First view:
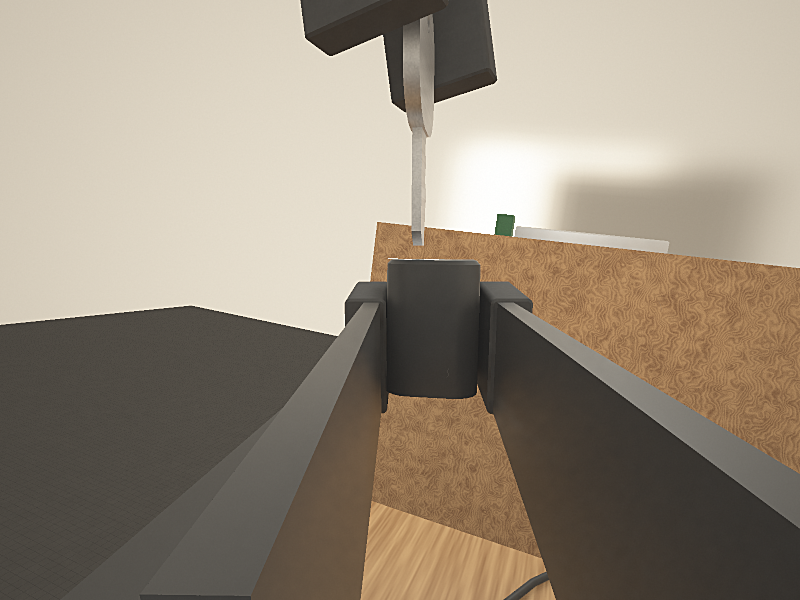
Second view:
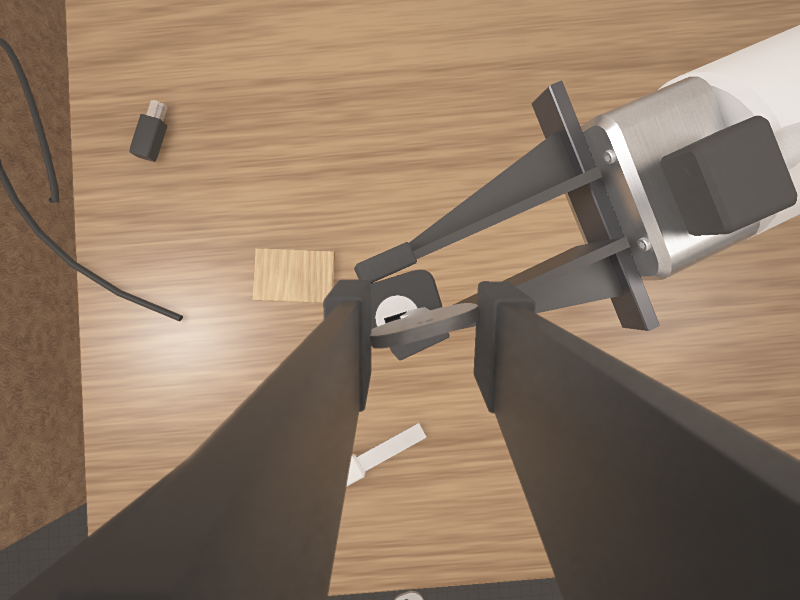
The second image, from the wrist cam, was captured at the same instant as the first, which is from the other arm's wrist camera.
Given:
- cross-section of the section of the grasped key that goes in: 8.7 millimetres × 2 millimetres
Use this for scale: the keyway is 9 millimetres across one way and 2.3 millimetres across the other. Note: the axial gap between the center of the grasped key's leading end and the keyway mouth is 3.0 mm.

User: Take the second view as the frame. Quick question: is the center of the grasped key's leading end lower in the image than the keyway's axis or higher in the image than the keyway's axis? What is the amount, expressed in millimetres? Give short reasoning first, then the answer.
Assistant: Leading end at (411, 312), keyway at (397, 317)
Gap along the axis ≈ 3.0 mm
Pushed straight in, it lands at (411, 312)
Its miss has a component of 5.2 px up in the image
Scale that way ≈ 2.97 px/mm
Offset = 5.2 / 2.97 = 1.8 mm
Answer: 1.8 mm higher
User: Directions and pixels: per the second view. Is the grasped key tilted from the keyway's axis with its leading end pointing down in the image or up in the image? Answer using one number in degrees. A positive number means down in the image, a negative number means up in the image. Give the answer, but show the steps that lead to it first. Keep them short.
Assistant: Leading end at (411, 312)
50 mm back along its center line: (429, 330)
If it were straight, that would be at (422, 332)
The difference has a component of 1.9 px up in the image
At about 4.57 px/mm, that's 1.9 / 4.57 = 0.4 mm
Its rear end leans asin(0.4 / 50) = 0° that way
Answer: 0
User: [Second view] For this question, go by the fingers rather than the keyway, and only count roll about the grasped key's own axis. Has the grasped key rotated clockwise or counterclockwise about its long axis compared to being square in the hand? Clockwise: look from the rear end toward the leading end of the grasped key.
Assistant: Counterclockwise
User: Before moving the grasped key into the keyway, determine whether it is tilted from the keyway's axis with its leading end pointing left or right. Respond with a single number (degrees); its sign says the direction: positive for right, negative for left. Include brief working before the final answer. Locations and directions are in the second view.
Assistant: Leading end at (411, 312)
50 mm back along its center line: (429, 330)
If it were straight, that would be at (422, 332)
The difference has a component of 6.8 px right
At about 4.59 px/mm, that's 6.8 / 4.59 = 1.5 mm
Its rear end leans asin(1.5 / 50) = 2° that way, so its leading end points left
Answer: -2
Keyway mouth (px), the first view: (419, 259)
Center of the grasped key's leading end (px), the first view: (418, 245)
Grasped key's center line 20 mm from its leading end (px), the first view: (419, 149)
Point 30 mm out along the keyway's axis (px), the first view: (421, 122)
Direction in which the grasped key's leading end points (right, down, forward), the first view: [-0.01, 0.99, 0.13]
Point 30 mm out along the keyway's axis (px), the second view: (399, 328)
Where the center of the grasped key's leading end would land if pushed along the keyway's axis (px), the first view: (418, 259)
